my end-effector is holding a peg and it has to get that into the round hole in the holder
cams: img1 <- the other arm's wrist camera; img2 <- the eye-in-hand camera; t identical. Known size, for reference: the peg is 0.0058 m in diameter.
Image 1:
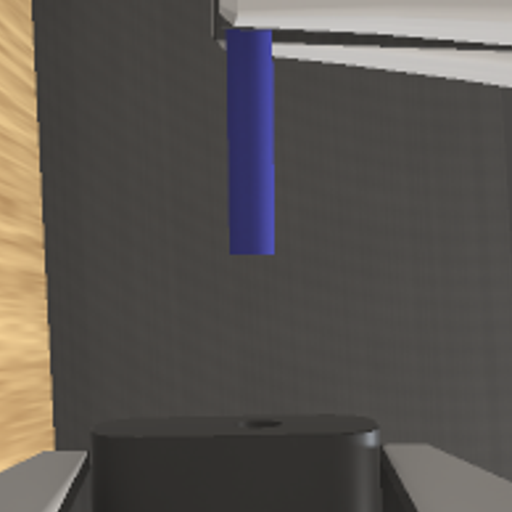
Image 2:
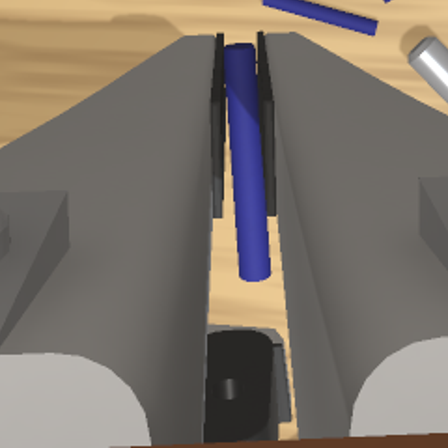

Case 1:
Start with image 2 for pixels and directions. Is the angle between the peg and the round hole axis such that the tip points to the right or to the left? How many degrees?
0°
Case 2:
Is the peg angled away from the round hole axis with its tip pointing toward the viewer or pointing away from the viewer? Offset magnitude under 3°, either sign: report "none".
none
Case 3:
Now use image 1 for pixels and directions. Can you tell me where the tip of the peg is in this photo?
(252, 254)
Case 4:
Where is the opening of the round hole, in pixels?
(257, 424)
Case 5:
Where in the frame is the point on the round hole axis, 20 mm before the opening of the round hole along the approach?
(255, 261)
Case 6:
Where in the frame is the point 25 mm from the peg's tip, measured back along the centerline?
(249, 55)
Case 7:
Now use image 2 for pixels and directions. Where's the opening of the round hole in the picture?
(227, 389)
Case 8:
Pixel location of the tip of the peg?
(255, 274)
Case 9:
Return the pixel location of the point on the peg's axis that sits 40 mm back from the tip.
(239, 55)
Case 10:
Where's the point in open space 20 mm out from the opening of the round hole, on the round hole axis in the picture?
(219, 280)
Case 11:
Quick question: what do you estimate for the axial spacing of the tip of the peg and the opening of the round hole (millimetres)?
21 mm
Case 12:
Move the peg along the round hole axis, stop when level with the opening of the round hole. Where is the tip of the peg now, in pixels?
(263, 386)
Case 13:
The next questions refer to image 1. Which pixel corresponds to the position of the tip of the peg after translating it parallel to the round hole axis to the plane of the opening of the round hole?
(254, 416)
